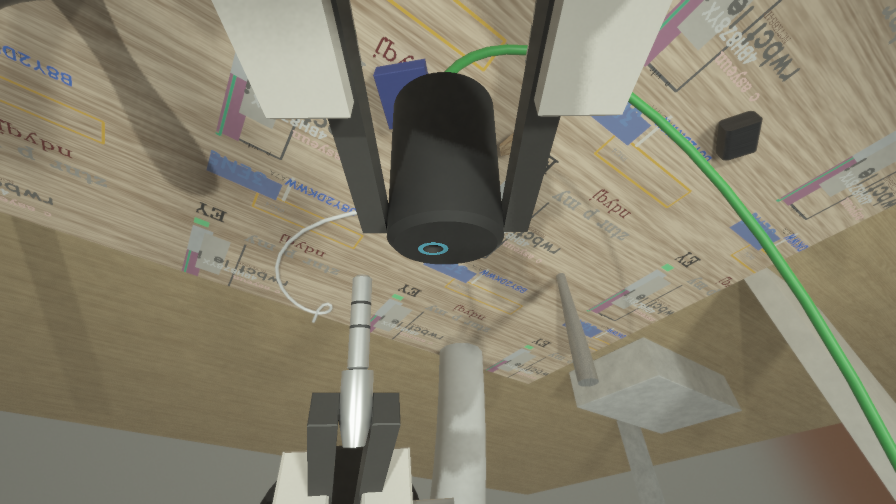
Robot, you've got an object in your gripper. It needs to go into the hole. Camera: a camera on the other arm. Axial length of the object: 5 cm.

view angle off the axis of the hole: 66 degrees
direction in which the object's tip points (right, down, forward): [-0.03, -0.93, 0.38]
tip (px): [362, 276]
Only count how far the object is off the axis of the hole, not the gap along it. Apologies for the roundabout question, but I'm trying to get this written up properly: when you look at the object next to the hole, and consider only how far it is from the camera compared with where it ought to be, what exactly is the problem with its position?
It's too far from the camera
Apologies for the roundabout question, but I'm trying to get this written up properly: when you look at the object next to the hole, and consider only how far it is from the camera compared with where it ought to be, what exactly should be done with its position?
Move it closer to the camera
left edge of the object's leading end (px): [355, 276]
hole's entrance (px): [433, 248]
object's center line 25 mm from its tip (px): [358, 354]
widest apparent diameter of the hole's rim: 21 px
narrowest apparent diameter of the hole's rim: 8 px
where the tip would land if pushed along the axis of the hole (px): [364, 254]
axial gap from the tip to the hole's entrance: 8 mm
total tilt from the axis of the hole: 2 degrees
